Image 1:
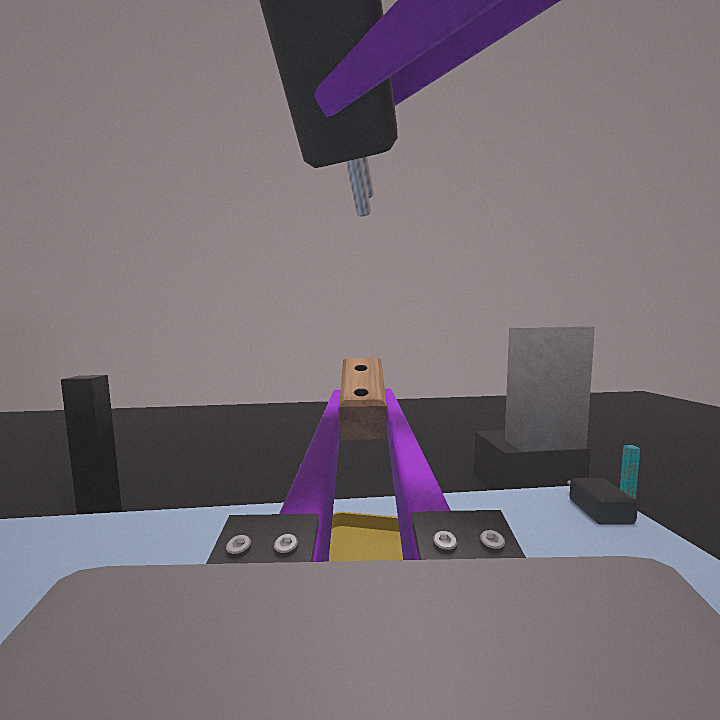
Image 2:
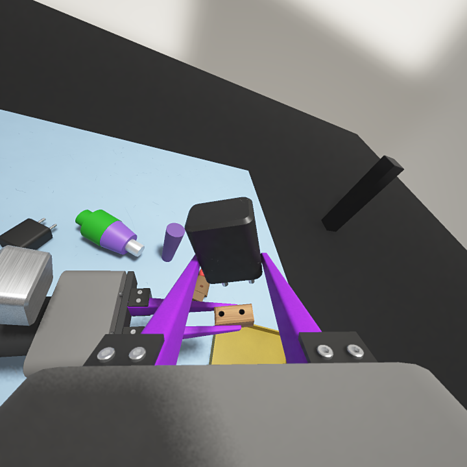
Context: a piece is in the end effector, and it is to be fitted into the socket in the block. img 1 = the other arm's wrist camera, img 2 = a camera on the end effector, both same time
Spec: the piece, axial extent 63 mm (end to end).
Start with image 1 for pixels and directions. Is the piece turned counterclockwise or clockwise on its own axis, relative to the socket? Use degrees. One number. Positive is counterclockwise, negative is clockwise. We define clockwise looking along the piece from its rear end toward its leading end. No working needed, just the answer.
-6

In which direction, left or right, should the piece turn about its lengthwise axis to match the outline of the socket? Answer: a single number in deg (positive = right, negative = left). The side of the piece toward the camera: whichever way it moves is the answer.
6
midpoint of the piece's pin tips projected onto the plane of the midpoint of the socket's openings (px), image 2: (236, 315)
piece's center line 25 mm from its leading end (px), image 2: (231, 259)

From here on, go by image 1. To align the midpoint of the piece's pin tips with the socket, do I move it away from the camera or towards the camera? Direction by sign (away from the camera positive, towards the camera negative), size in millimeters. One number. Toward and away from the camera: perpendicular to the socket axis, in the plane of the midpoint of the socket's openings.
-4.1

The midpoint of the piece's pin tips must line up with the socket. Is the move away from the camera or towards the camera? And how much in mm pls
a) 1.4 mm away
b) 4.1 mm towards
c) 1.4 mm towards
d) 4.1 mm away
b
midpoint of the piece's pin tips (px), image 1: (366, 205)
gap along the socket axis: 61.9 mm
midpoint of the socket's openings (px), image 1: (361, 379)
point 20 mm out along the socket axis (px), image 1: (360, 332)
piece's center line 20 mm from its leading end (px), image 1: (352, 131)
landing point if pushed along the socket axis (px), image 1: (368, 374)

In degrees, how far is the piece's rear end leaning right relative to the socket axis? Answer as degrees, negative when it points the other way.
-11
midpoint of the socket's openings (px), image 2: (231, 312)
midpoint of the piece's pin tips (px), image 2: (238, 283)

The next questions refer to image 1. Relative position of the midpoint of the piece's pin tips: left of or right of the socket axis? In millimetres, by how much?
2.8 mm right

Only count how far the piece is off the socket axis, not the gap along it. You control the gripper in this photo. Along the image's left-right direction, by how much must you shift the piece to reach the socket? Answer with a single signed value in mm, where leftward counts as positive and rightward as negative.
+2.8 mm

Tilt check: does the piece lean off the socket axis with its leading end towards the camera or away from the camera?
away
